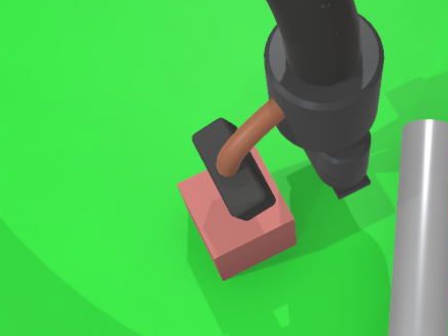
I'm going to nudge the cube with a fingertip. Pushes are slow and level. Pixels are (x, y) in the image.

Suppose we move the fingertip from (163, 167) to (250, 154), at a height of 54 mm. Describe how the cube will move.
It slides, and turns clockwise by about 10° (seen from above).
